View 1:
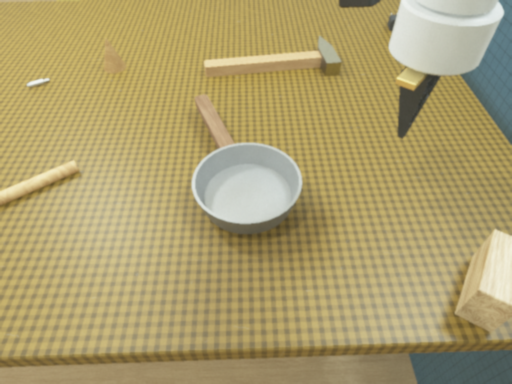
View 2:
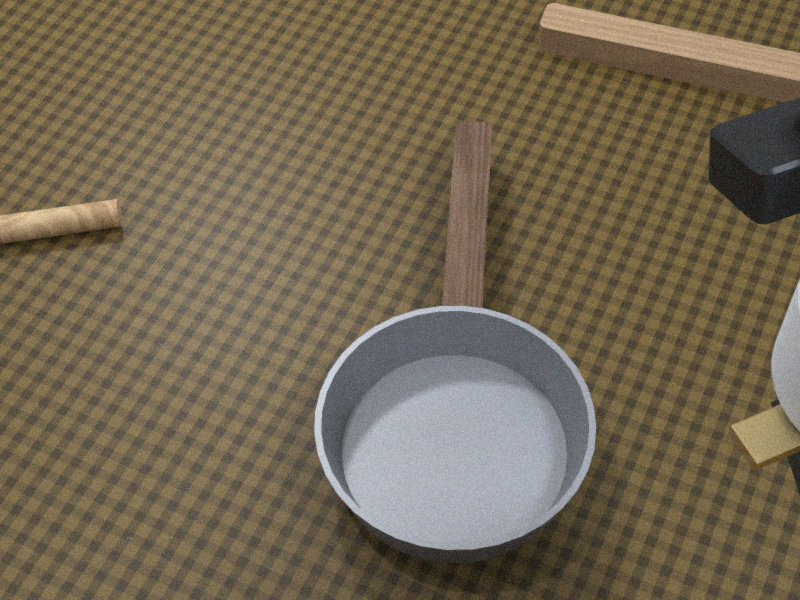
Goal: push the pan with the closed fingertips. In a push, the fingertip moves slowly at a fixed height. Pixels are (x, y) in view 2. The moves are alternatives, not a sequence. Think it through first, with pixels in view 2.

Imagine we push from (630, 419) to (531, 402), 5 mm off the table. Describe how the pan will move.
Center of mass: (455, 420)
Looking along the push, its line passes 23 mm right of the center of mass.
Pushing on the right turns it counterclockwise.
Answer: It slides, and turns counterclockwise by about 10° (seen from above).

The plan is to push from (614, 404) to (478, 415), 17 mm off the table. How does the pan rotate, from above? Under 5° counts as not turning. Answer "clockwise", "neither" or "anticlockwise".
Center of mass: (455, 420)
Looking along the push, its line passes 1 mm left of the center of mass.
That leaves almost no lever to turn it.
Answer: neither

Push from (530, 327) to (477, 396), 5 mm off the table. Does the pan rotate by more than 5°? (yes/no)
Center of mass: (455, 420)
The line of the push goes through the center of mass.
That leaves almost no lever to turn it.
Answer: no

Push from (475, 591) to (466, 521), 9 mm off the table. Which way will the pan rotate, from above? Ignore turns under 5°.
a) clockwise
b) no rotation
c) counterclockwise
Center of mass: (455, 420)
Looking along the push, its line passes 1 mm left of the center of mass.
That leaves almost no lever to turn it.
Answer: b

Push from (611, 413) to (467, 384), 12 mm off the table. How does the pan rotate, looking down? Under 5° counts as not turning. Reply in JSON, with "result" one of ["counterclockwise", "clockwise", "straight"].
Center of mass: (455, 420)
Looking along the push, its line passes 23 mm right of the center of mass.
Pushing on the right turns it counterclockwise.
Answer: {"result": "counterclockwise"}

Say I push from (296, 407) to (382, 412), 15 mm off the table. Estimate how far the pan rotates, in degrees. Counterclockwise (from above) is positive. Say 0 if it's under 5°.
Center of mass: (455, 420)
The line of the push goes through the center of mass.
That leaves almost no lever to turn it.
Answer: 0
